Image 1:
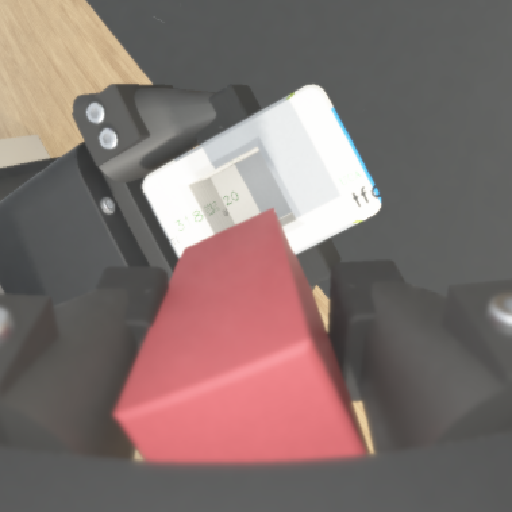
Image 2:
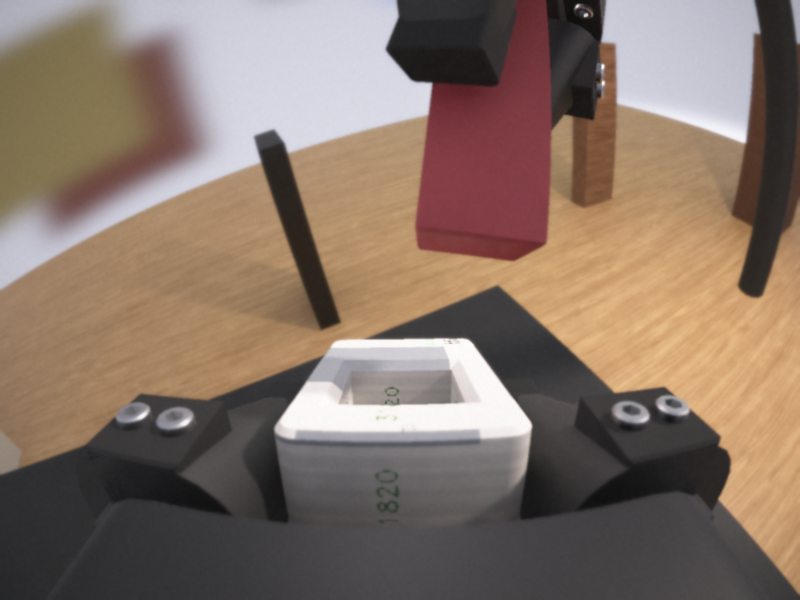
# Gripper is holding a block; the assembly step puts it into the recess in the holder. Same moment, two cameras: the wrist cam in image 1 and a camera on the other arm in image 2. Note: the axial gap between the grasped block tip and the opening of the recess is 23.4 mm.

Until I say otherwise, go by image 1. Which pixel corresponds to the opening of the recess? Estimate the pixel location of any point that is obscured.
[239, 203]
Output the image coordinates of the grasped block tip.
[249, 269]
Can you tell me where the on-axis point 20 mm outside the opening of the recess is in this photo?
[221, 214]
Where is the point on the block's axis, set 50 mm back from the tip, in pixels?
[252, 391]
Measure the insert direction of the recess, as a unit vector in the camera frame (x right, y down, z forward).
[0.18, -0.06, 0.98]
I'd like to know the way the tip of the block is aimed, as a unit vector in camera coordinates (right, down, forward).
[0.00, -0.11, 0.99]
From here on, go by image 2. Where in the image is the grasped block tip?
[473, 248]
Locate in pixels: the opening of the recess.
[401, 378]
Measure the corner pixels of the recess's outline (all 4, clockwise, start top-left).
[350, 362], [451, 361], [468, 398], [334, 400]
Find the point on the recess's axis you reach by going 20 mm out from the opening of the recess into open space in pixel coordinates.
[399, 268]
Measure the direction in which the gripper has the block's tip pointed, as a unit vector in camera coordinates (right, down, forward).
[-0.12, 0.99, -0.01]
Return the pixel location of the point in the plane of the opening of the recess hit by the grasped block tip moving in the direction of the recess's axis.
[471, 376]
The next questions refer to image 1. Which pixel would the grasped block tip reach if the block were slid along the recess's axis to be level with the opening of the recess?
[265, 247]
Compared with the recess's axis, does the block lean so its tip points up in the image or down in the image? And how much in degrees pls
up, 3.0°
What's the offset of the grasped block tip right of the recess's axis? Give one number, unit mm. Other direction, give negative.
7
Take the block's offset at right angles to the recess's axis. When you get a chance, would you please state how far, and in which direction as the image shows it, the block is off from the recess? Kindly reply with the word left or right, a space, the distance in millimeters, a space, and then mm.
right 7 mm
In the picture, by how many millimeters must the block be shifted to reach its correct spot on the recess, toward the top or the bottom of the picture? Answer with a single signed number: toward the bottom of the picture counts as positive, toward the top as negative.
-11 mm
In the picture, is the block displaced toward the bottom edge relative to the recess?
Yes
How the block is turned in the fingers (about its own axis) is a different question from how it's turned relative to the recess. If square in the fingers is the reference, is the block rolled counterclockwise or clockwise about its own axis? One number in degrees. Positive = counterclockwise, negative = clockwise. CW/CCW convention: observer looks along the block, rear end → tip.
23.6
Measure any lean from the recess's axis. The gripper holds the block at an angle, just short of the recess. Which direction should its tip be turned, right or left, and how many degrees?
Right, 10.8 degrees
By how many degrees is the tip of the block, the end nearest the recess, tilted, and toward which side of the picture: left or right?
10.8° to the left
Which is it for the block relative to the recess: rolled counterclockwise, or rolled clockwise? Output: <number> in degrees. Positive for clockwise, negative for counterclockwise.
3.9
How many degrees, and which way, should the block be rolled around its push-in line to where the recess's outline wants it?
3.9° counterclockwise.
